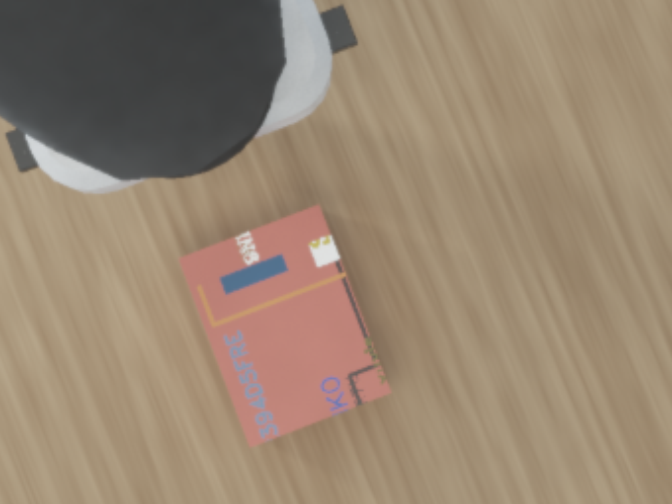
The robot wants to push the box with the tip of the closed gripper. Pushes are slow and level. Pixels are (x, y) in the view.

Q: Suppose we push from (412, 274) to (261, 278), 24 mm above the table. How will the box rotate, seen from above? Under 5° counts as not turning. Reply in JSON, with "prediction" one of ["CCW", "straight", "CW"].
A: {"prediction": "CCW"}
